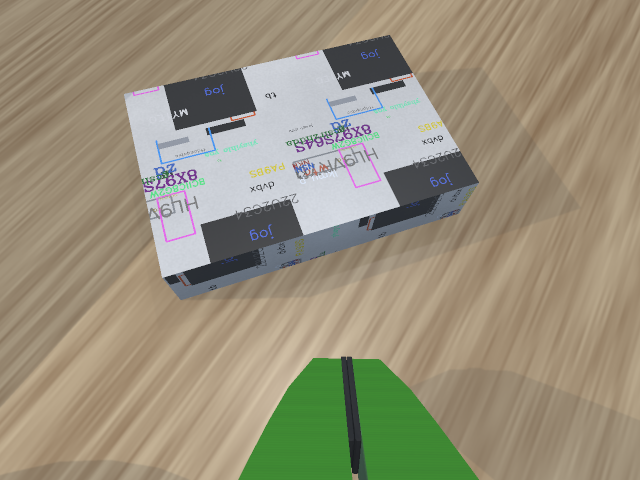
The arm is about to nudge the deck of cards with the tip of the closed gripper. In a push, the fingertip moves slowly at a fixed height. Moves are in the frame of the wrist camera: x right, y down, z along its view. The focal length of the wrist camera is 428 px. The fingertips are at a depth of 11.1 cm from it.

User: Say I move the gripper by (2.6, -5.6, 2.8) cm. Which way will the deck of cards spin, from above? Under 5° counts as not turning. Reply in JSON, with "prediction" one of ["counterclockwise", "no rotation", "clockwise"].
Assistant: {"prediction": "counterclockwise"}

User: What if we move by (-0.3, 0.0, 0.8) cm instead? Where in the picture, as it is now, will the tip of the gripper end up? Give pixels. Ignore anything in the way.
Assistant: (334, 362)
